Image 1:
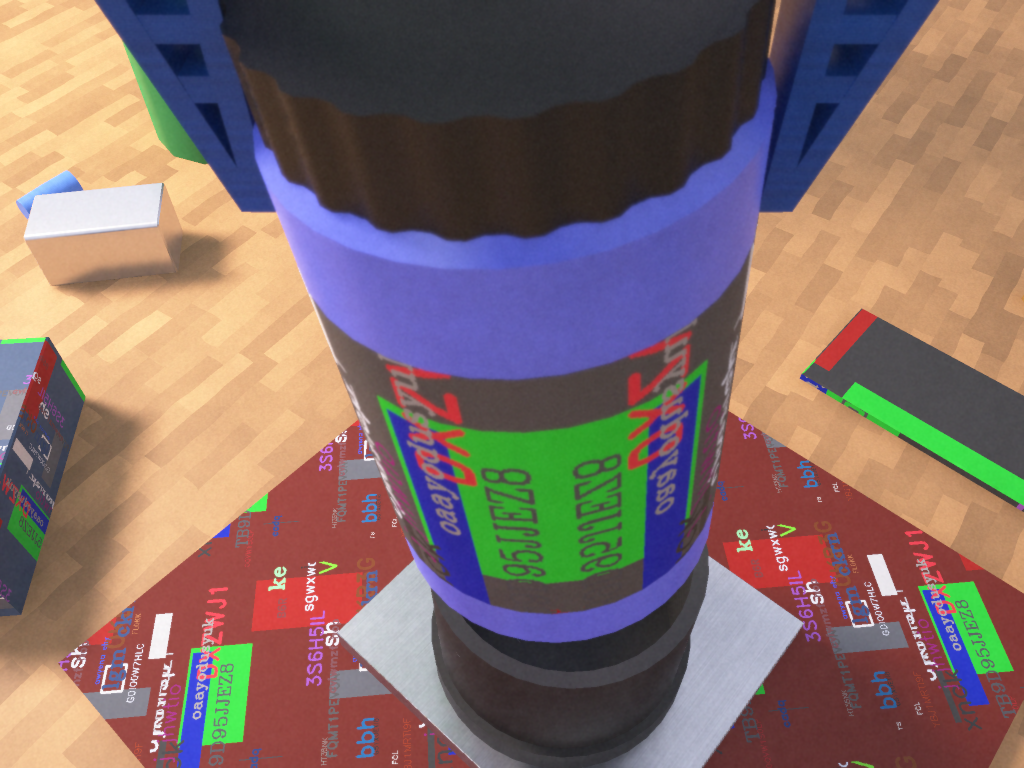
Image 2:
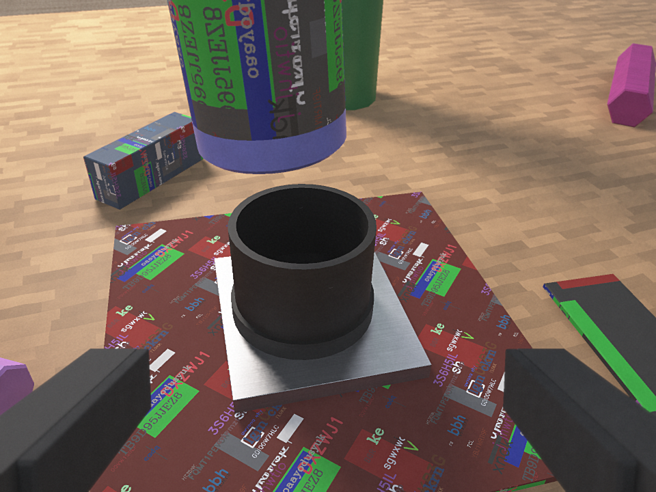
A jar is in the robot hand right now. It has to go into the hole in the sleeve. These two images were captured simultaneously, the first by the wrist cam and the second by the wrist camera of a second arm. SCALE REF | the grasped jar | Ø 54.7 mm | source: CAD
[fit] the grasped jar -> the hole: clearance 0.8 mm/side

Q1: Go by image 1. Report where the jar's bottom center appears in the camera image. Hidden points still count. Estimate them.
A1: (556, 500)

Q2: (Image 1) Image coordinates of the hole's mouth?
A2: (567, 548)

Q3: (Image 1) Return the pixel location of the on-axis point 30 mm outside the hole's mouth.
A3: (574, 475)

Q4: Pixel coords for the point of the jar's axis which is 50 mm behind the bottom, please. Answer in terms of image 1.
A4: (534, 309)

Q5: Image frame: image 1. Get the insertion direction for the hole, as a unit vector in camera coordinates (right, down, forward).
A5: [0.00, 0.63, 0.78]

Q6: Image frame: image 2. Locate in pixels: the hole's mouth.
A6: (302, 222)

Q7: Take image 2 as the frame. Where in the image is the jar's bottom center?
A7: (273, 142)

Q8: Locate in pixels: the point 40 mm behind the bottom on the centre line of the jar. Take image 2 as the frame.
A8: (259, 29)

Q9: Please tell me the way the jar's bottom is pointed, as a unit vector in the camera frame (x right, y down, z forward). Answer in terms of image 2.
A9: [0.06, 0.82, 0.57]

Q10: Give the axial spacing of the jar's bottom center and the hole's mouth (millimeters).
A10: 40.9 mm

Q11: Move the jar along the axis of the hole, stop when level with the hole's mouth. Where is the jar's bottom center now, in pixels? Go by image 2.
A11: (276, 232)

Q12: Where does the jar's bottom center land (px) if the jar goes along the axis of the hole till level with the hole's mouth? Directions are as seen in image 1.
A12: (549, 599)

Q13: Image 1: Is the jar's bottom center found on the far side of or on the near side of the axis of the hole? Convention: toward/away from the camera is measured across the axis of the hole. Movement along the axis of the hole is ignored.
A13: near side

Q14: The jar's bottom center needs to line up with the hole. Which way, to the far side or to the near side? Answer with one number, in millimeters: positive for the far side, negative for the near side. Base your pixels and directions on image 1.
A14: 12.6

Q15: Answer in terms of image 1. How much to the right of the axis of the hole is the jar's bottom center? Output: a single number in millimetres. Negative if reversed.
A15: -3.0

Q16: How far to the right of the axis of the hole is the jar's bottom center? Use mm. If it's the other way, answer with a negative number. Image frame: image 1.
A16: -3.0

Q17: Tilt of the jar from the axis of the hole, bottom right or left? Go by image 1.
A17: right

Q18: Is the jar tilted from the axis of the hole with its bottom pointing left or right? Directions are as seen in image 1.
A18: right

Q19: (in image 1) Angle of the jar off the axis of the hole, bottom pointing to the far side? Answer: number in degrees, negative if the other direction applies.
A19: 0.9

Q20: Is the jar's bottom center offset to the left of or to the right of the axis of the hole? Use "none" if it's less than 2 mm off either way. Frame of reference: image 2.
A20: left

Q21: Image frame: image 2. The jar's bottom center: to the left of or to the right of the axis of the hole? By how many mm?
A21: left, 11.0 mm
